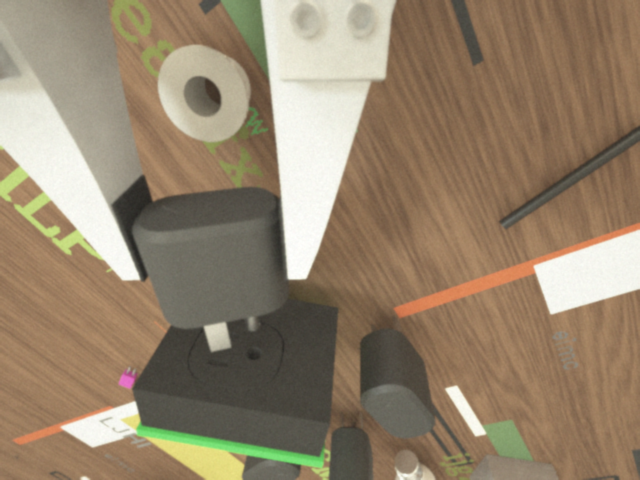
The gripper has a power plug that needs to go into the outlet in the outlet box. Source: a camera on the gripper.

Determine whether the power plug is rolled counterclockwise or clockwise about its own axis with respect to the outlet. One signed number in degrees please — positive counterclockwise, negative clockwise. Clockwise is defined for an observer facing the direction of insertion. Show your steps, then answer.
Across its leading end, its midline runs from [211, 335] to [259, 325]
Matched to the outlet, that would run from [212, 328] to [259, 332]
So it's rolled about 21° counterclockwise
Answer: 21
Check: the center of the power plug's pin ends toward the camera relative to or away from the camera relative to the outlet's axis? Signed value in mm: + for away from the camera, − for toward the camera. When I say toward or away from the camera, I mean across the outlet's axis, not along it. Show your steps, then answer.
Leading end at [236, 330], outlet at [238, 350]
Gap along the axis ≈ 12.5 mm
Pushed straight in, it lands at [235, 353]
Its miss has a component of 3.1 px toward the camera
Scale that way ≈ 2.27 px/mm
Offset = 3.1 / 2.27 = 1.4 mm
Answer: -1.4
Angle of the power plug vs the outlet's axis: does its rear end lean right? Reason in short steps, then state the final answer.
Leading end at [236, 330]
30 mm back along its center line: [221, 261]
If it were straight, that would be at [237, 261]
The difference has a component of 15.7 px left
At about 3.5 px/mm, that's 15.7 / 3.5 = 4.5 mm
Its rear end leans asin(4.5 / 30) = 9° that way, so its leading end points right
Answer: no
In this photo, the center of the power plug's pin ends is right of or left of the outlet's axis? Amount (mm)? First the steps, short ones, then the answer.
Leading end at [236, 330], outlet at [238, 350]
Gap along the axis ≈ 12.5 mm
Pushed straight in, it lands at [235, 353]
Its miss has a component of 2.5 px left
Scale that way ≈ 2.82 px/mm
Offset = 2.5 / 2.82 = 0.9 mm
Answer: 0.9 mm left
